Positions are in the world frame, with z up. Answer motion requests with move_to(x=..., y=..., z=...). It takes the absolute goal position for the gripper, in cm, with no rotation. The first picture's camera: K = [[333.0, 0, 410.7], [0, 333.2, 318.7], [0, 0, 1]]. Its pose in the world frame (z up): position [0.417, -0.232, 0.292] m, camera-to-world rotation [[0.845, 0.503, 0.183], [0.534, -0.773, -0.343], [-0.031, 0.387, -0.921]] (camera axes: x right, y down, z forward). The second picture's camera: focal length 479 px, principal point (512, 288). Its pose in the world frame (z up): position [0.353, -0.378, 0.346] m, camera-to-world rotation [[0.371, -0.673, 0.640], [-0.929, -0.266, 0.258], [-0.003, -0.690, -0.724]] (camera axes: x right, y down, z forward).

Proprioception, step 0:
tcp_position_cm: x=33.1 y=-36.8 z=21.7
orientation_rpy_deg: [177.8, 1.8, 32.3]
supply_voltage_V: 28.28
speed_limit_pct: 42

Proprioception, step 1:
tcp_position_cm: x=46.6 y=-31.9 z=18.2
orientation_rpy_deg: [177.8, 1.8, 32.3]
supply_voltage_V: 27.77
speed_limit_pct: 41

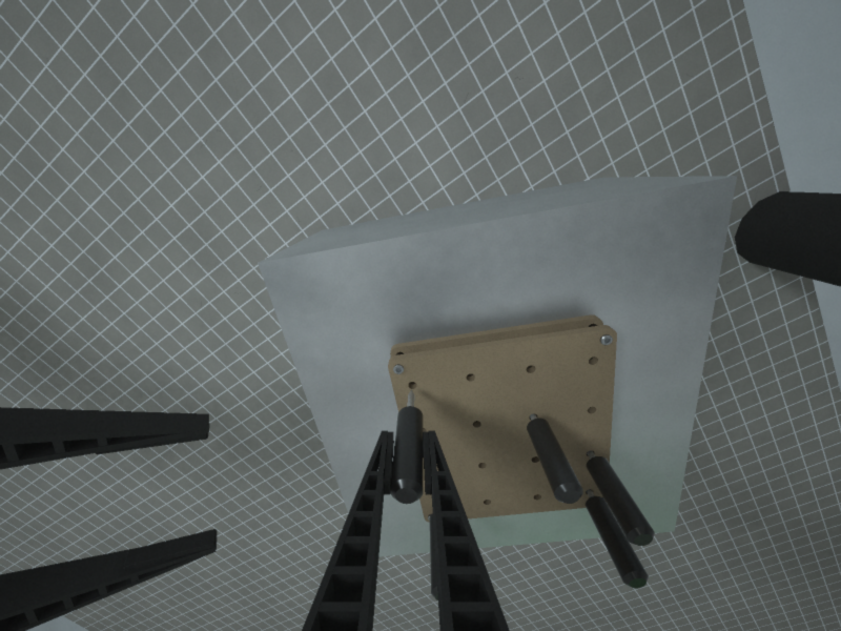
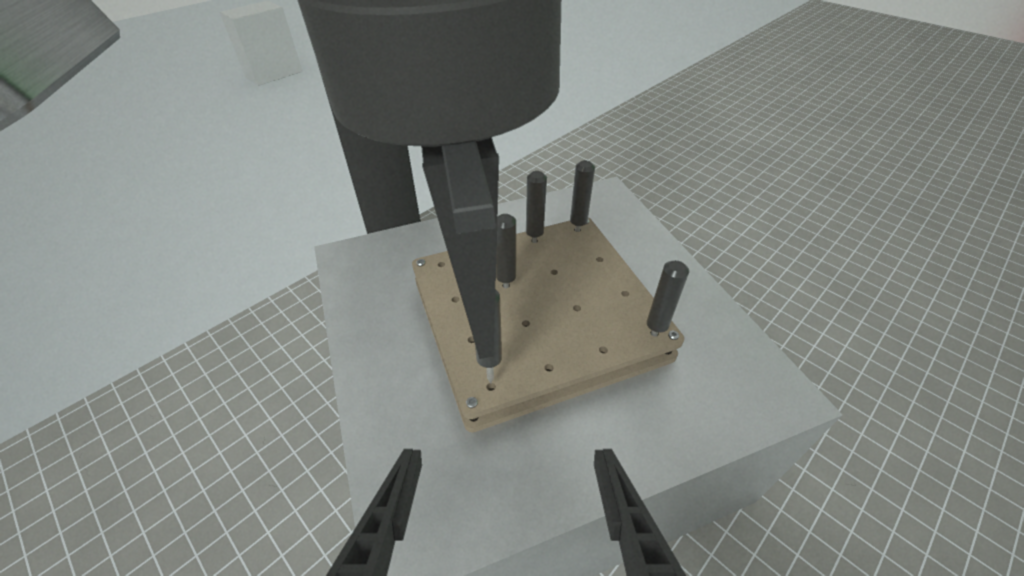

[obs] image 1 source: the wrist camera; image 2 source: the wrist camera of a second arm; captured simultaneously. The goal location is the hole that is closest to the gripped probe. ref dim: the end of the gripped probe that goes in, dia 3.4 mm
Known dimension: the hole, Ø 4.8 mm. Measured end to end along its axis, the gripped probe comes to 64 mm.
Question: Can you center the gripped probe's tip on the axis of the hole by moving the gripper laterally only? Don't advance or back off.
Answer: move_to(x=46.6, y=-31.9, z=18.2)
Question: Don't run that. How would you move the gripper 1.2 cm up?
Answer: move_to(x=46.6, y=-31.9, z=19.4)
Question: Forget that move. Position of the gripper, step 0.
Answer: x=33.1 y=-36.8 z=21.7
